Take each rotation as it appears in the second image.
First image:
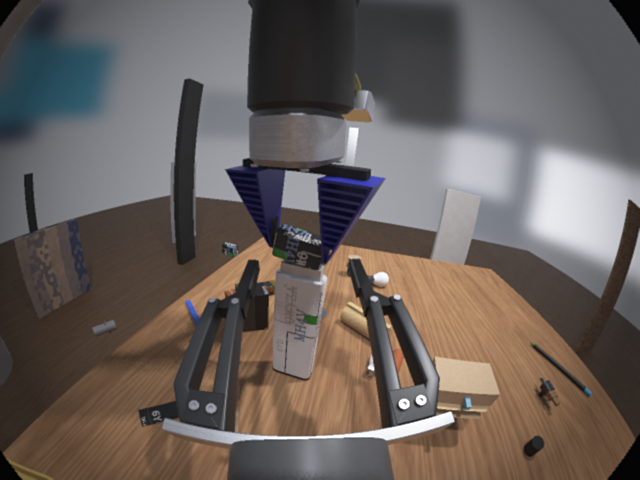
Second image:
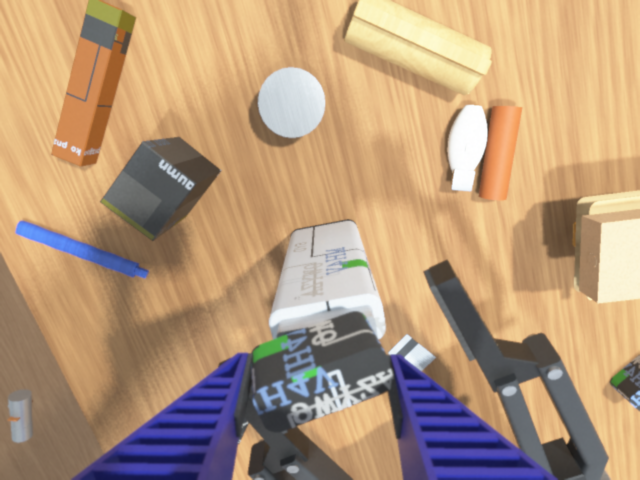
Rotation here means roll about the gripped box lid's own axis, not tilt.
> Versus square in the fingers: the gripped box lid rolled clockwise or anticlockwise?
Anticlockwise

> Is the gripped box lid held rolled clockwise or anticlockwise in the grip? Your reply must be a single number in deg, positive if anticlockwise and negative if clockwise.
17
